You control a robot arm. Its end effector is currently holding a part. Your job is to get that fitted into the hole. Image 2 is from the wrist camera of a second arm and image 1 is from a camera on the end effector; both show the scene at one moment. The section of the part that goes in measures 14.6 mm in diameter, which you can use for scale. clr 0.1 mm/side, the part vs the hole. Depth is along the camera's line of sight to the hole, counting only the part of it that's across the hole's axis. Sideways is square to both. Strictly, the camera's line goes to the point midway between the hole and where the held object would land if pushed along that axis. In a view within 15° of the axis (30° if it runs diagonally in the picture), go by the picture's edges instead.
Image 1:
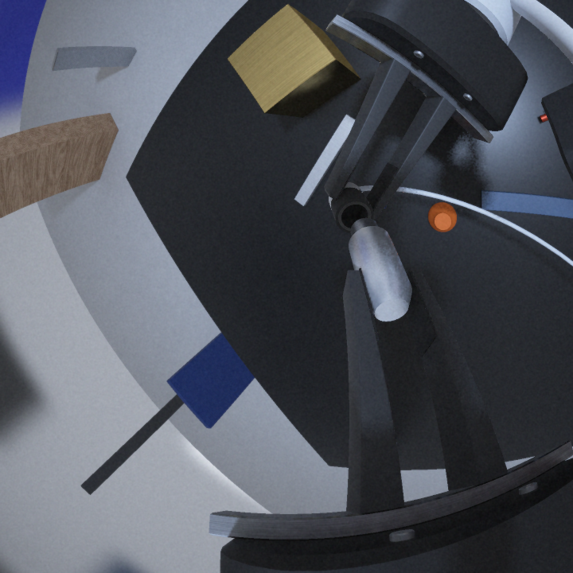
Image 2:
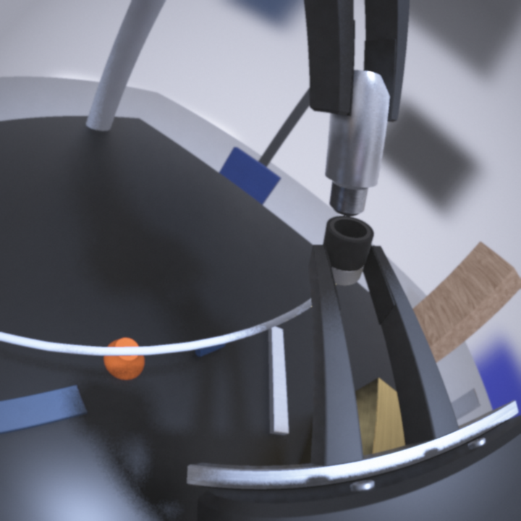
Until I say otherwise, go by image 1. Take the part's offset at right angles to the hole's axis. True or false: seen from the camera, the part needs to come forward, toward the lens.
True
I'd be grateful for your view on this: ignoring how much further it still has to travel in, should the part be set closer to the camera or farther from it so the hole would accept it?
closer
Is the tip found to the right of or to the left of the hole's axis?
Right
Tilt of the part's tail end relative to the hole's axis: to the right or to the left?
Left
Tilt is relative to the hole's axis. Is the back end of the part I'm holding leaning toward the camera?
No.
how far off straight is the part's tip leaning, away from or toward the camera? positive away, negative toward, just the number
-2°
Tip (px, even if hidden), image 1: (363, 227)
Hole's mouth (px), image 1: (354, 216)
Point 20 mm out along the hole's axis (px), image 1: (364, 237)
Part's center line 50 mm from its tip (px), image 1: (389, 301)
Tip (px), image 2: (346, 210)
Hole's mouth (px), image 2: (350, 228)
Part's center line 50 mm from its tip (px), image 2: (360, 84)
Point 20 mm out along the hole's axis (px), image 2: (359, 184)
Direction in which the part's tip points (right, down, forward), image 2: [0.00, 0.81, 0.59]
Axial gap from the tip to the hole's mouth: 8.1 mm
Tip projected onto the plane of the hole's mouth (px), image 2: (342, 227)
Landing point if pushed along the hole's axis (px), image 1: (359, 219)
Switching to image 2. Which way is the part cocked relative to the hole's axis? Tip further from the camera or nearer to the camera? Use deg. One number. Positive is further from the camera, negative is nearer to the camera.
-3
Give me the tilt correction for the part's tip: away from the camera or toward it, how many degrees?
Away from the camera, 3°
